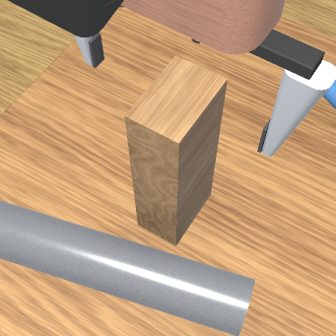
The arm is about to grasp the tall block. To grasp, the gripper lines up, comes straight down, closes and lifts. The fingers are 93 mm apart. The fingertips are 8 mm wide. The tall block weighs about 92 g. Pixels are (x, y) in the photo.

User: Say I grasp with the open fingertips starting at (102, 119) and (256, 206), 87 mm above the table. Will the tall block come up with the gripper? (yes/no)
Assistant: yes
